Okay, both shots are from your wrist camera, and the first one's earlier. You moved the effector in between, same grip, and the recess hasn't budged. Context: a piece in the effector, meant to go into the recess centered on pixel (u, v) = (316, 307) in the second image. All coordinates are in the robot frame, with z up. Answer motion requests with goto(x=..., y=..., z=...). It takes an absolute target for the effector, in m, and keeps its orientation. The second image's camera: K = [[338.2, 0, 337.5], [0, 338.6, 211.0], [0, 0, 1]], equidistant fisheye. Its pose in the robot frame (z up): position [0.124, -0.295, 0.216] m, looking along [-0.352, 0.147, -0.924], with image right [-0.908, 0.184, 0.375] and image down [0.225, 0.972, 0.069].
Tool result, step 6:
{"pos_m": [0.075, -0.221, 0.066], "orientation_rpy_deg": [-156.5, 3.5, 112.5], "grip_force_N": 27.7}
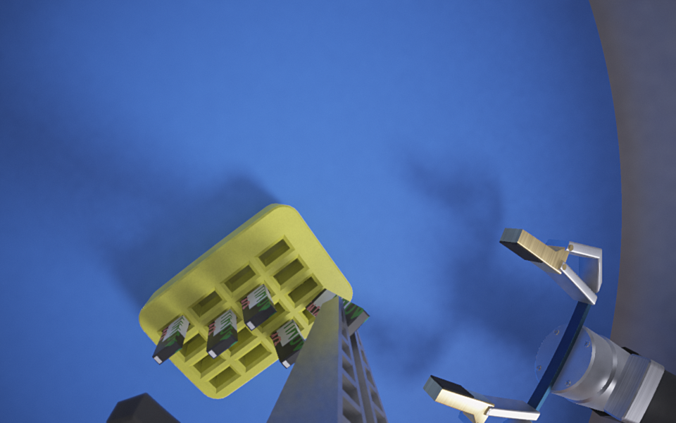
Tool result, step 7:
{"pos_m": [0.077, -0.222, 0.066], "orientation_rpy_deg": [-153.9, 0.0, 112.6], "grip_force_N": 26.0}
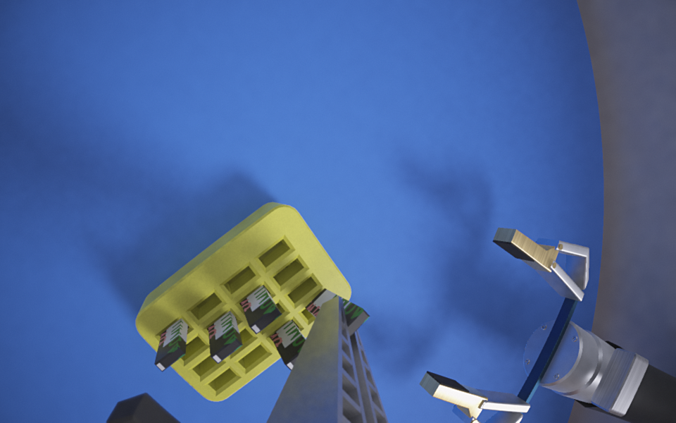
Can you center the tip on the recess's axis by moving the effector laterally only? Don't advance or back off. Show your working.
Now at [0.077, -0.222, 0.066]
Move by [0.001, 0.006, 0.000]
x: 0.077 + 0.001 = 0.078
y: -0.222 + 0.006 = -0.216
z: 0.066 + 0.000 = 0.066
=> goto(x=0.078, y=-0.216, z=0.066)

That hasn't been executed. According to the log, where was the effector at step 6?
[0.075, -0.221, 0.066]

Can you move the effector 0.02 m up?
goto(x=0.077, y=-0.222, z=0.086)
